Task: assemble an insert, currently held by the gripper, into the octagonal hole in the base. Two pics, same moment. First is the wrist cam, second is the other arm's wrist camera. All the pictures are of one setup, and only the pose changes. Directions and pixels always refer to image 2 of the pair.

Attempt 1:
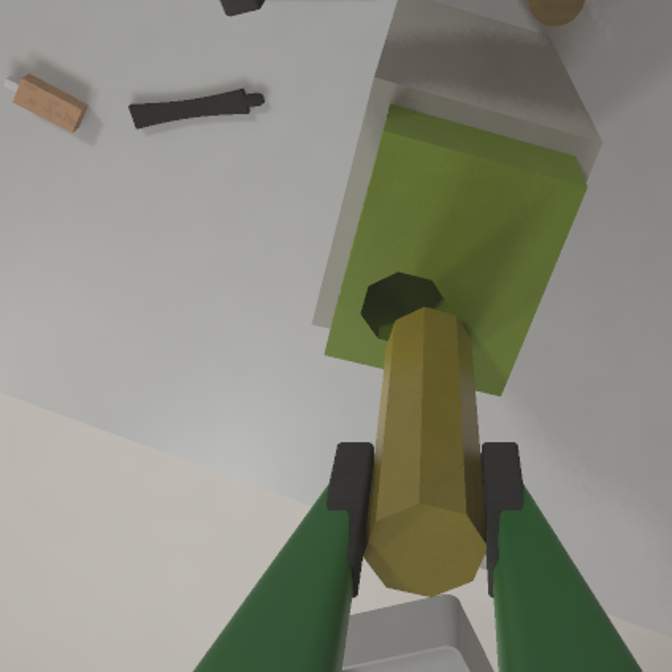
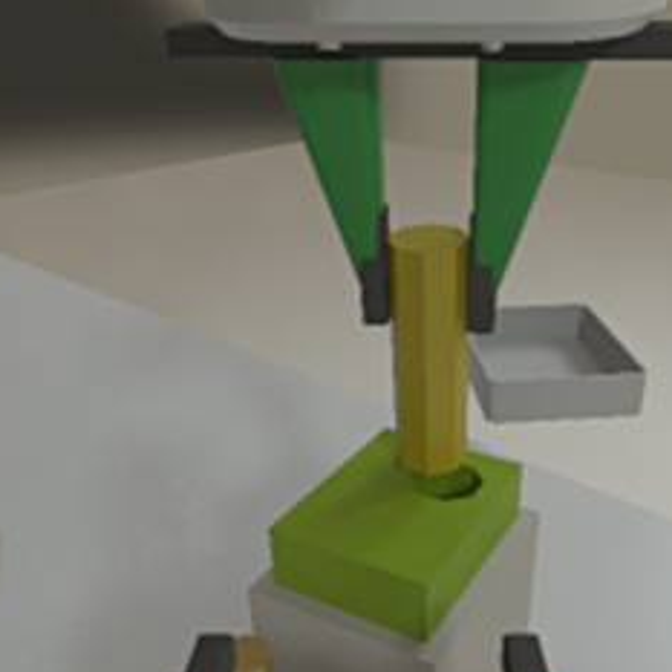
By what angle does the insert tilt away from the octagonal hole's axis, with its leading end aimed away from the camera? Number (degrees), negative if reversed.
+4
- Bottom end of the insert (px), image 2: (431, 454)
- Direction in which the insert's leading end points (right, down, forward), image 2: [0.04, 0.83, 0.55]

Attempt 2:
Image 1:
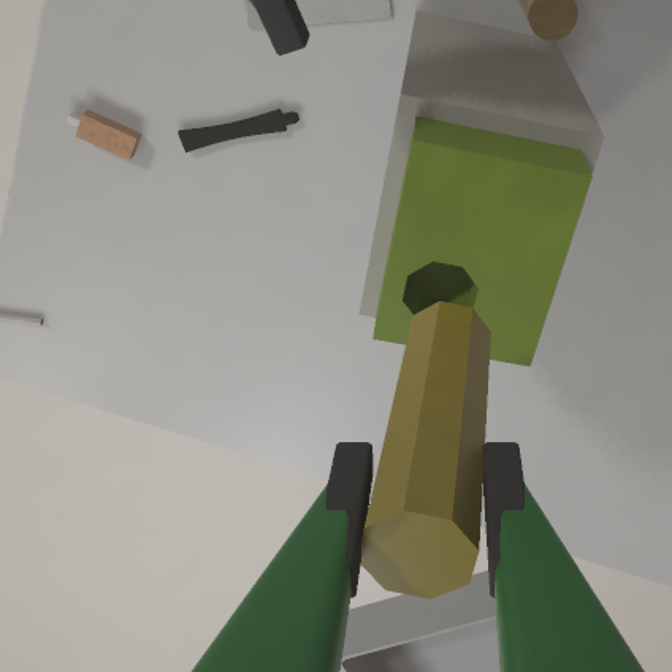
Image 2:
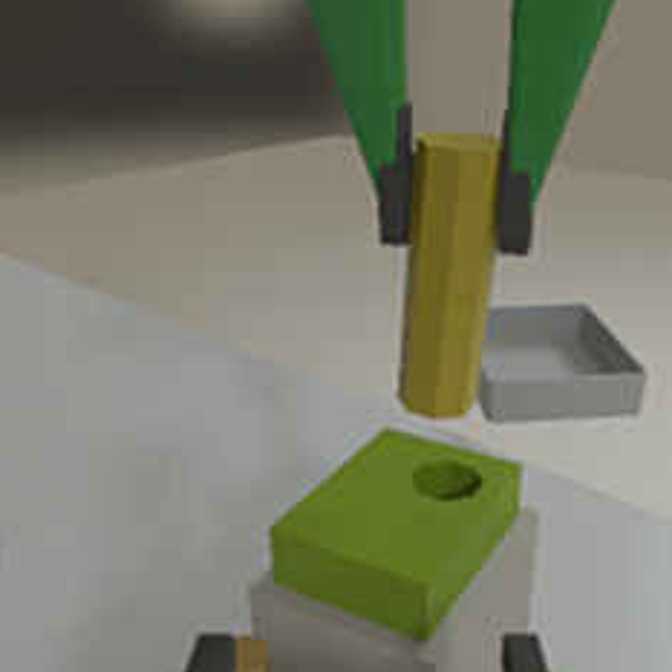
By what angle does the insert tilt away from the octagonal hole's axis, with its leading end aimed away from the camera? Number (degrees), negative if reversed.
+2
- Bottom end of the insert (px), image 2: (436, 400)
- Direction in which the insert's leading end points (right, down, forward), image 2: [-0.06, 0.84, 0.53]
